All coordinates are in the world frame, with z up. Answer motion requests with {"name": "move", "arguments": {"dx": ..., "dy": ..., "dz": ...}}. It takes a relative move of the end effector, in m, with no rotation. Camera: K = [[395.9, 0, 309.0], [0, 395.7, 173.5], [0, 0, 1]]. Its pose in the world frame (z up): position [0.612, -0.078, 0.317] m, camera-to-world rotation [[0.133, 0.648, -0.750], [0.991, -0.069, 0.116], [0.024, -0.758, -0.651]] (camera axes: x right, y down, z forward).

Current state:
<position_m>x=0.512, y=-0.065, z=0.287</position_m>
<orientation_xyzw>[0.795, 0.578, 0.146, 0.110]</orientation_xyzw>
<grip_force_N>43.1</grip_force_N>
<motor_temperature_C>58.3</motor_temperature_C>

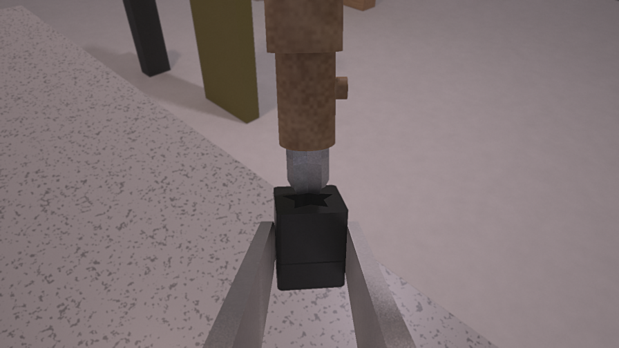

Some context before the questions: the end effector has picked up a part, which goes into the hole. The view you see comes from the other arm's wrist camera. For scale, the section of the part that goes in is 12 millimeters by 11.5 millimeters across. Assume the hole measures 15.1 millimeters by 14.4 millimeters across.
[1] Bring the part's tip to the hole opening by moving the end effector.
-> {"name": "move", "arguments": {"dx": 0.001, "dy": 0.000, "dz": -0.003}}
